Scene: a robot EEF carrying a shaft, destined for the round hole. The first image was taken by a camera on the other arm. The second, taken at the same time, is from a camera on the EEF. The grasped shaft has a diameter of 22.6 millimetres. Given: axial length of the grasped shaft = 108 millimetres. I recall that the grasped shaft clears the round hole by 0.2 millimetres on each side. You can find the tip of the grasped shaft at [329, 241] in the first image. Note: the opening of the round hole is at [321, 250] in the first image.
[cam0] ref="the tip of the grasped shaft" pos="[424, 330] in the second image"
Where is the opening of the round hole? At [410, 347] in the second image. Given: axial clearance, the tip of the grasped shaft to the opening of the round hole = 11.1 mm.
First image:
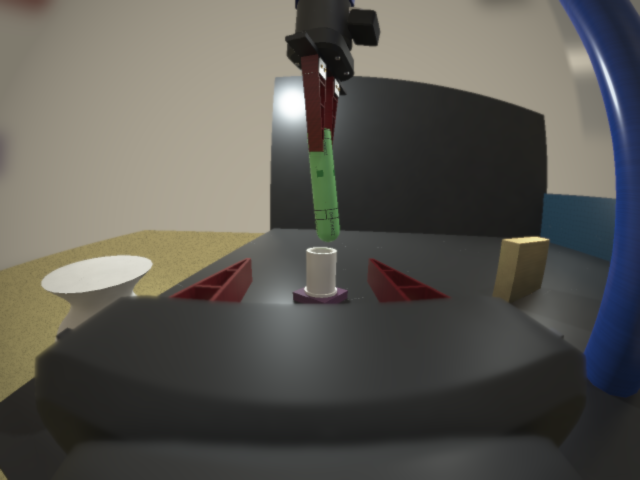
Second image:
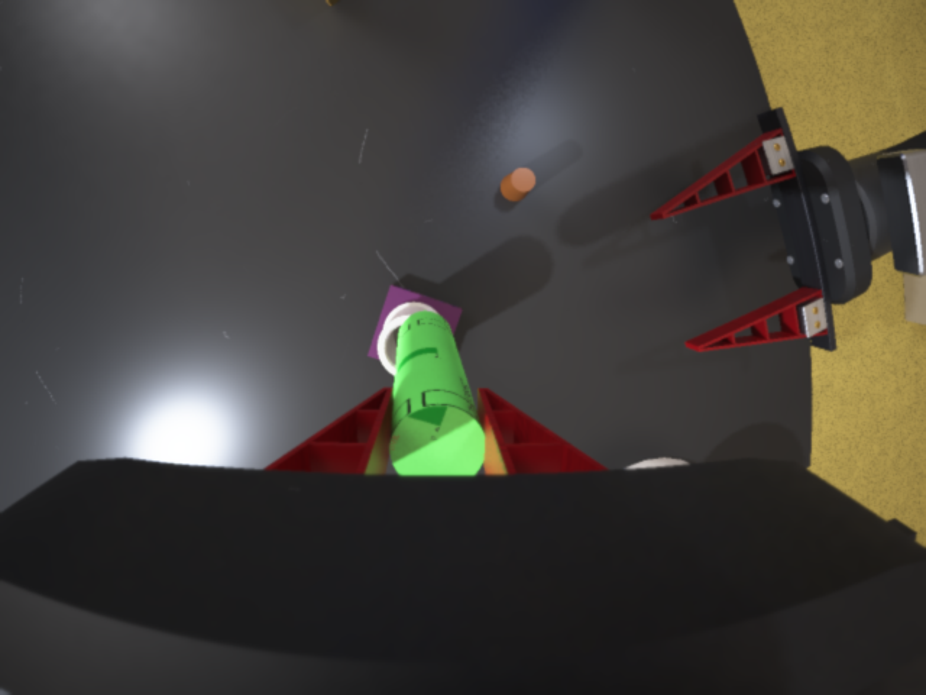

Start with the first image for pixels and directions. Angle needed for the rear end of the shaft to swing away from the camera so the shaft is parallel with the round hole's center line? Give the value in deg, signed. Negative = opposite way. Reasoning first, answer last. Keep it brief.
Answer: If it were straight, the shaft would be seen about 79° from end-on
It's seen about 78° from end-on
Its rear end leans 79 - 78 = 1° nearer to the camera, so its leading end points further from the camera
So: 1
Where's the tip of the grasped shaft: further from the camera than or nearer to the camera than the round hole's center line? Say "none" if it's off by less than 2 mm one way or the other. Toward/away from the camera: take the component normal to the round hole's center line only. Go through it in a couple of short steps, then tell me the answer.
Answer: Leading end at [329, 241], round hole at [321, 250]
Gap along the axis ≈ 11.1 mm
Pushed straight in, it lands at [328, 252]
Its miss has a component of 2.1 px nearer to the camera
Scale that way ≈ 0.22 px/mm
Offset = 2.1 / 0.22 = 9.5 mm
So: nearer
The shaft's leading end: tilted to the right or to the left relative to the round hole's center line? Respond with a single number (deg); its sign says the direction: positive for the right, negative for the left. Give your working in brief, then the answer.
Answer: Leading end at [329, 241]
50 mm back along its center line: [324, 190]
If it were straight, that would be at [330, 190]
The difference has a component of 6.2 px to the left
At about 1.05 px/mm, that's 6.2 / 1.05 = 5.9 mm
Its rear end leans asin(5.9 / 50) = 7° that way, so its leading end points to the right
So: 7
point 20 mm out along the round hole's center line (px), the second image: [407, 356]
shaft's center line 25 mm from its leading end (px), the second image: [426, 347]
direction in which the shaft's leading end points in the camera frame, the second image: [-0.09, -0.30, 0.95]
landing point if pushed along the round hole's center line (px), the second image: [425, 327]
